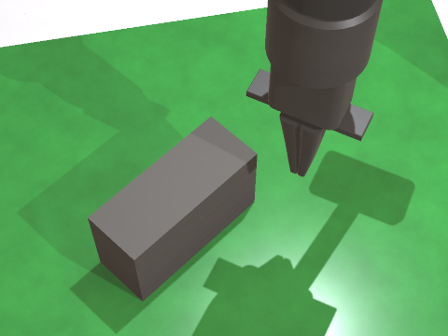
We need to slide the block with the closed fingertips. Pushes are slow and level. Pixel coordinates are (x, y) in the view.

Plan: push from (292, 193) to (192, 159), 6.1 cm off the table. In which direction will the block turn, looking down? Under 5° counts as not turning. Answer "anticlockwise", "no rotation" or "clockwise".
anticlockwise
